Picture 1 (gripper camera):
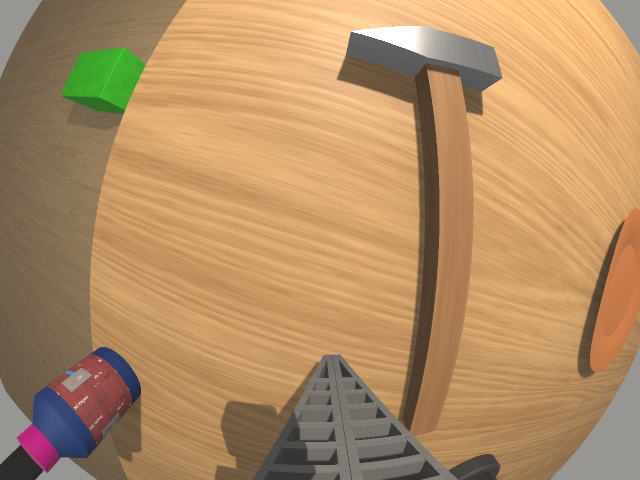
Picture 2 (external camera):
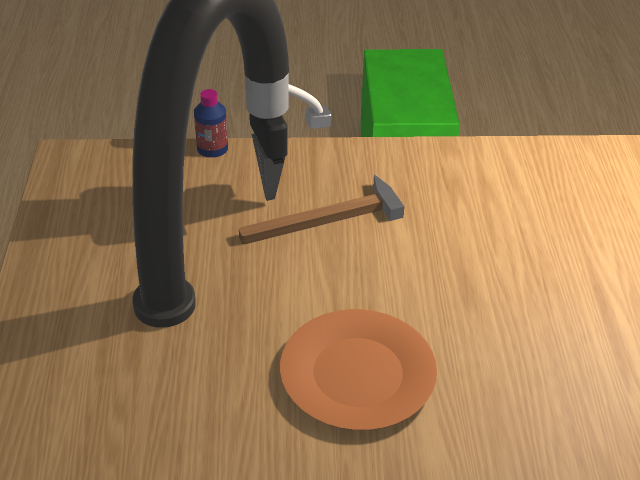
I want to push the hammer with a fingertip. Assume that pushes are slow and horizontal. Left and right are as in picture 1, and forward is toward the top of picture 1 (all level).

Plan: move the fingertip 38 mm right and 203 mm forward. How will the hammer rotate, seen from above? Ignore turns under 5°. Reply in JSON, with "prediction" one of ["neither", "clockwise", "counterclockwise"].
{"prediction": "clockwise"}
